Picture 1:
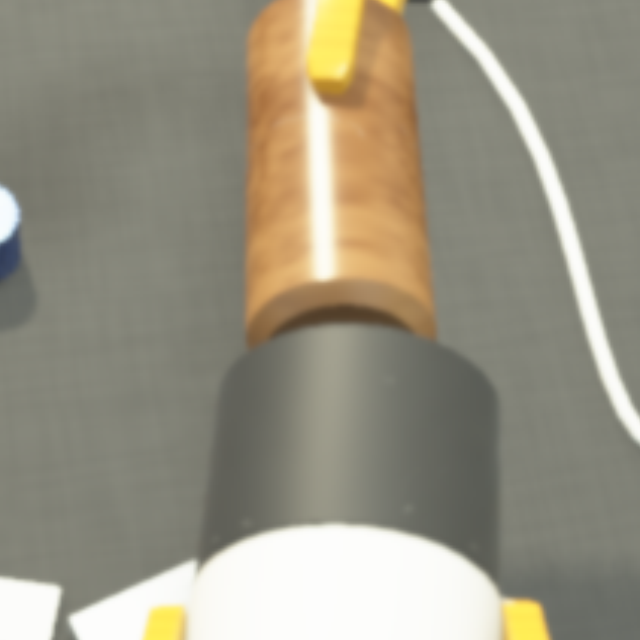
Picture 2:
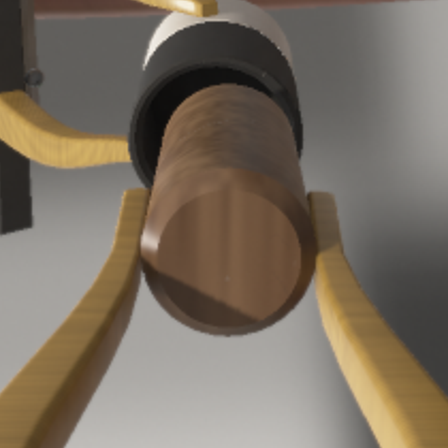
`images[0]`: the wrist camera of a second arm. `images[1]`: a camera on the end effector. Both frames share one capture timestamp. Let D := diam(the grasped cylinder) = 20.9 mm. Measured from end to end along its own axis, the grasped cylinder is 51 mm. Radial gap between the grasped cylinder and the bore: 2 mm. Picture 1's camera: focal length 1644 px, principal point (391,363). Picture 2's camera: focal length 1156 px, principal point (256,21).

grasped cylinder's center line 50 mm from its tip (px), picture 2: (228,257)
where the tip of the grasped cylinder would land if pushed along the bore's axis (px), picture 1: (337,422)
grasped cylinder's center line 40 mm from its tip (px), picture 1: (331,97)
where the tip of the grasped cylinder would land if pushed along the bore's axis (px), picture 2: (229,126)

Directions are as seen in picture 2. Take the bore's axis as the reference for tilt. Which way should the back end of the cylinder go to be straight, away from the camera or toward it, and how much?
Away from the camera, 5 degrees.

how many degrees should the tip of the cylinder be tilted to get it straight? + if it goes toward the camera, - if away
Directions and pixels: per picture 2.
+5°
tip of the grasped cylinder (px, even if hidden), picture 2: (228,145)
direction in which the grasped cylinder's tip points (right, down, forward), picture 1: [0.05, 0.79, -0.61]
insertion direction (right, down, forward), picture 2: [-0.01, -0.25, 0.97]
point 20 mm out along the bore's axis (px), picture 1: (368,264)
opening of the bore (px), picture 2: (215,139)
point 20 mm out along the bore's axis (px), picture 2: (212,185)
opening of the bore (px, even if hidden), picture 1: (359,410)
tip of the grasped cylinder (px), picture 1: (342,353)

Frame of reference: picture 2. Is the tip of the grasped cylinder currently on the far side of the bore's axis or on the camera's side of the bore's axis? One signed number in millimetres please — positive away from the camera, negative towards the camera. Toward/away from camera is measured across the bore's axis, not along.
-2.5

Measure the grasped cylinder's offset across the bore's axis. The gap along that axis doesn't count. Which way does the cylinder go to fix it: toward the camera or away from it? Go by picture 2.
Away from the camera, 2.5 mm.
